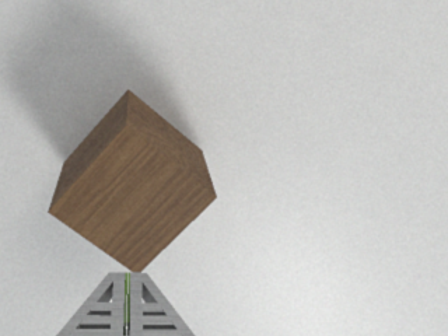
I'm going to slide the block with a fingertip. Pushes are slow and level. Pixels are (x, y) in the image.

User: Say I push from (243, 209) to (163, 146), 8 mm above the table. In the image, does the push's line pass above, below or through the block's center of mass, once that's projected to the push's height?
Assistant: Above it

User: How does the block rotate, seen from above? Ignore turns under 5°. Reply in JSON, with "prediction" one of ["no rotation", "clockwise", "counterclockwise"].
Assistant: {"prediction": "counterclockwise"}
